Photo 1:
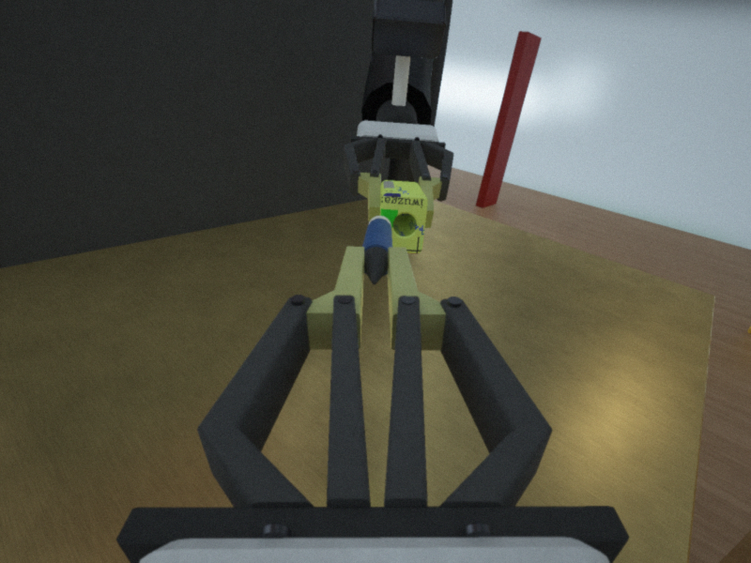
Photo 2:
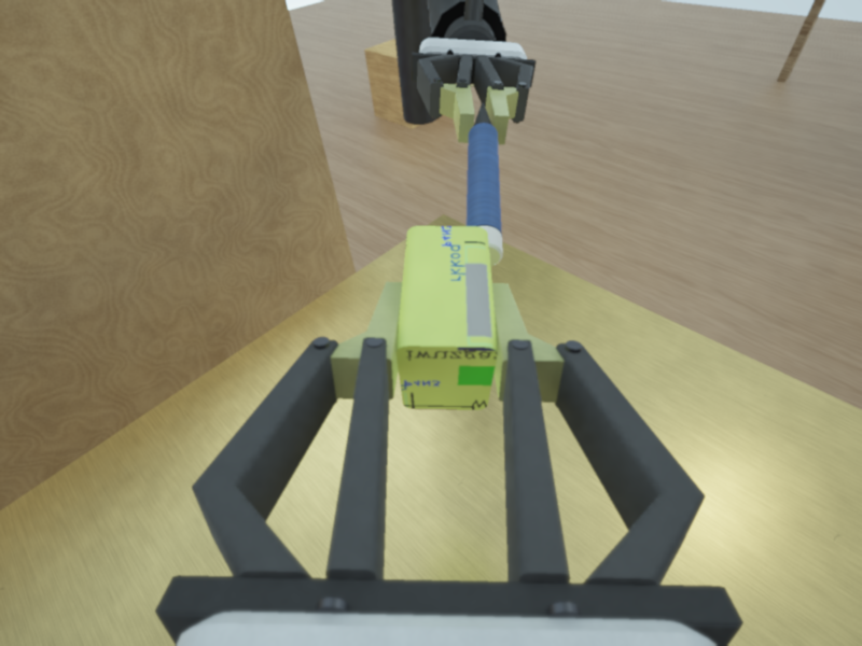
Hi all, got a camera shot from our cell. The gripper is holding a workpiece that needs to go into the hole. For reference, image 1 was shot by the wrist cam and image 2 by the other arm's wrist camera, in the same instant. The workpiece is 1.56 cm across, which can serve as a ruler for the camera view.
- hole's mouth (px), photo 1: (404, 225)
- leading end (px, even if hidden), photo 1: (379, 227)
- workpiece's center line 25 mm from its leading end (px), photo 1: (378, 234)
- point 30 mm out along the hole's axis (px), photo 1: (408, 238)
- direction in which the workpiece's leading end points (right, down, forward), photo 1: [0.01, -0.31, 0.95]
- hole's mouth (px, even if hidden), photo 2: (443, 263)
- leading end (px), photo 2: (483, 257)
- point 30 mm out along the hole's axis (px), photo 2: (443, 216)
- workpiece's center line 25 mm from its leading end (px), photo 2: (483, 215)
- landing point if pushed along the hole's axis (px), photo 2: (484, 265)
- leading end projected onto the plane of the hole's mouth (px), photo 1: (379, 225)
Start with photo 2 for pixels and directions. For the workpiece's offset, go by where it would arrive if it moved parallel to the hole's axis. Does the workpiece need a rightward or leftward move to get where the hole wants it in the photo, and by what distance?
Leftward, 16.9 mm
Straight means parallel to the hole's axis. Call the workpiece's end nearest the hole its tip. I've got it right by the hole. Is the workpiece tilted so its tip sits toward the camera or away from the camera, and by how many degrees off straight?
Tip away from the camera, 5°
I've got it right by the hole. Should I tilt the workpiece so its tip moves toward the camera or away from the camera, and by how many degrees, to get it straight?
Tip toward the camera, 5°
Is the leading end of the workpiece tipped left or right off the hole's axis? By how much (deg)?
2° left
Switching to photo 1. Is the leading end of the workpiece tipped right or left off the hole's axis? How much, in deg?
1° right
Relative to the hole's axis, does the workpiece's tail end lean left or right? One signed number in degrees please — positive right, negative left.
-1
